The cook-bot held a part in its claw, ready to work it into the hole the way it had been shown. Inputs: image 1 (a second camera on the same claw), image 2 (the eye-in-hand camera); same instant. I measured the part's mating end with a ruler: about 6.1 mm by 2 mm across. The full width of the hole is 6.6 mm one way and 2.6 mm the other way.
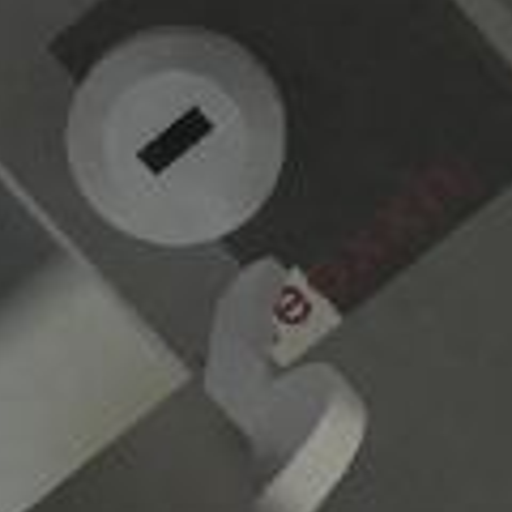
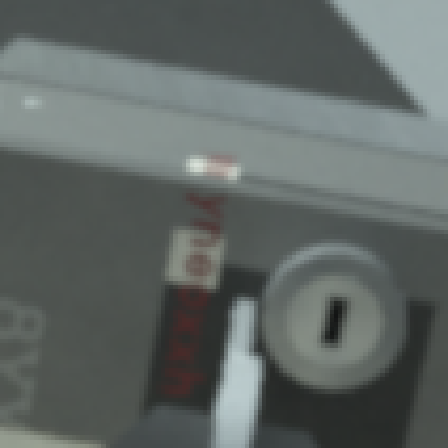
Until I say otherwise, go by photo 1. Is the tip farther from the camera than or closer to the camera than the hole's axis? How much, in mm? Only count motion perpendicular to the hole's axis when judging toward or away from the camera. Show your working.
Photo 1: tip at (255, 277), hole at (175, 140)
Photo 2: tip at (242, 316), hole at (334, 321)
Let g be the gap along the axis, d the offset away from photo 1's camera, and s the offset to the right in photo 1
s ≈ 8.5 mm
In photo 1 it looks 9.1 mm out along the axis: 0.27 g + 0.96 d - 0.08 s = 9.1
In photo 2 it looks -1.1 mm out along the axis: 0.32 g - 0.86 d + 0.4 s = -1.1
Solving: g = 7.6 mm, d = 8.1 mm
So: farther, 8.1 mm
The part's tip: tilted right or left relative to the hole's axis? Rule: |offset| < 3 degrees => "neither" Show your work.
Tip at (255, 277)
30 mm back along its center line: (239, 413)
If it were straight, that would be at (239, 413)
The difference has a component of 0.0 px left
At about 14.44 px/mm, that's 0.0 / 14.44 = 0.0 mm
Its back end leans asin(0.0 / 30) = 0° that way
So: neither
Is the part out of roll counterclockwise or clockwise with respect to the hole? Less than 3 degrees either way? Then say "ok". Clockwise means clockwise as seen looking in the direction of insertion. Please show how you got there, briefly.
Across its tip, its midline runs from (247, 268) to (263, 286)
Matched to the hole, that would run from (247, 268) to (263, 286)
So it's rolled about 0°
So: ok
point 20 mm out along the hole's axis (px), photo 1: (157, 209)
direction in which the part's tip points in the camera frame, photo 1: [0.01, -0.22, 0.98]
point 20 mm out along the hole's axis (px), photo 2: (337, 377)
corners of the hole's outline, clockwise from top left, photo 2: (329, 295), (349, 299), (339, 347), (319, 343)
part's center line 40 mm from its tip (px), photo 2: (226, 446)
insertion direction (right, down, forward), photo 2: [0.01, -0.22, 0.98]
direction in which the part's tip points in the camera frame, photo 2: [0.01, -0.22, 0.98]
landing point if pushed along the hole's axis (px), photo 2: (245, 298)
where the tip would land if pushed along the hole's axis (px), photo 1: (258, 249)
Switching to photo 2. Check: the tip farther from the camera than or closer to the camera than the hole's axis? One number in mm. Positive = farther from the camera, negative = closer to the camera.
-2.7
